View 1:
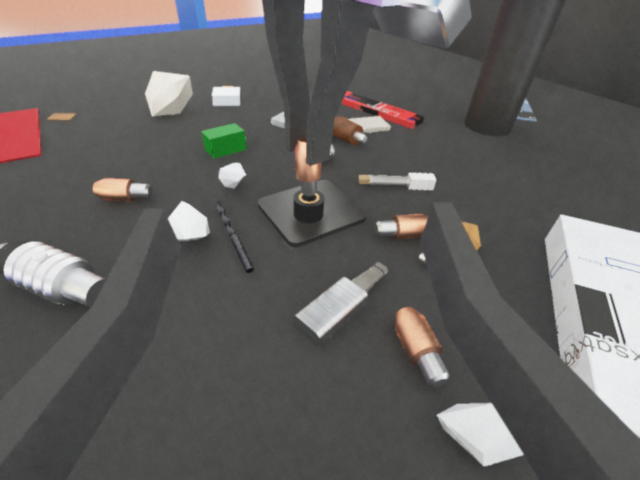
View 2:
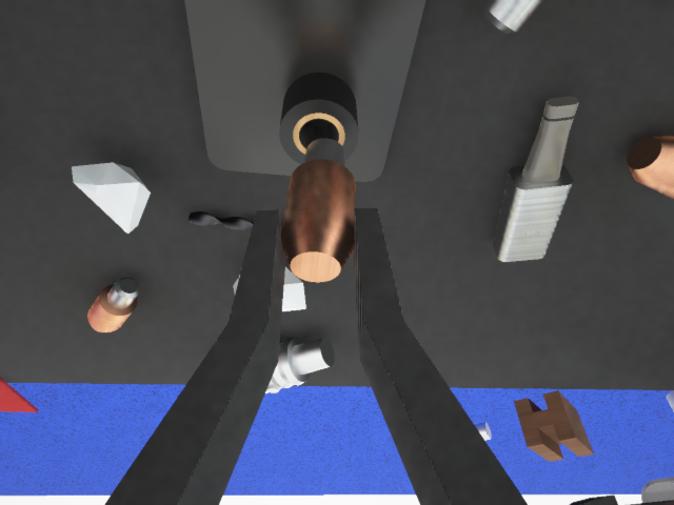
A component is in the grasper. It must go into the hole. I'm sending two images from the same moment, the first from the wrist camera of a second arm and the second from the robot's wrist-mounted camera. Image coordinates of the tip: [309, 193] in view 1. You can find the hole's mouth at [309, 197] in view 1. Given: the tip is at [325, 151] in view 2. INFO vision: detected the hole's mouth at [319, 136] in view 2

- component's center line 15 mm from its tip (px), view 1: [308, 174]
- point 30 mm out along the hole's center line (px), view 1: [310, 159]
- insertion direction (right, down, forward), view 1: [-0.04, 0.74, 0.67]
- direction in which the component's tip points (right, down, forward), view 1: [0.02, 0.75, 0.66]
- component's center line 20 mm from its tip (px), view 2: [321, 202]
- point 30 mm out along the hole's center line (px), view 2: [317, 210]
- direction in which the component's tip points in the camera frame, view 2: [0.04, -0.78, 0.62]
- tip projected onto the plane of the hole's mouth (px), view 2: [326, 141]
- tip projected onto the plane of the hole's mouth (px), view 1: [309, 199]

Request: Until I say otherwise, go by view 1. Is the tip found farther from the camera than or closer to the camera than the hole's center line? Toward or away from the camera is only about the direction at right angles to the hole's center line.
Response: closer

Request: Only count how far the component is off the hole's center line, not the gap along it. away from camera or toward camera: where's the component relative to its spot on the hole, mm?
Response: toward camera, 2.4 mm

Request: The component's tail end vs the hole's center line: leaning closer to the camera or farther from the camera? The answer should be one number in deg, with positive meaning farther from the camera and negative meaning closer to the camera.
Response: +1

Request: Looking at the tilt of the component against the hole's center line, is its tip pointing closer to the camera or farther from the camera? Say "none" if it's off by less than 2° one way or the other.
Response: none

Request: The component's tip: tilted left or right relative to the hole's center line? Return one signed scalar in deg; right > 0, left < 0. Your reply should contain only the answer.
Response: +3

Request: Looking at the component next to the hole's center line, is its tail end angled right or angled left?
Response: left

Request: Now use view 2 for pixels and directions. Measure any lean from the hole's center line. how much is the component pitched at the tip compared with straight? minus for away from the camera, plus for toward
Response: +2°

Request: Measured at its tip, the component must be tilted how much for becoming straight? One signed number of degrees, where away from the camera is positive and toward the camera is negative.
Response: +2°
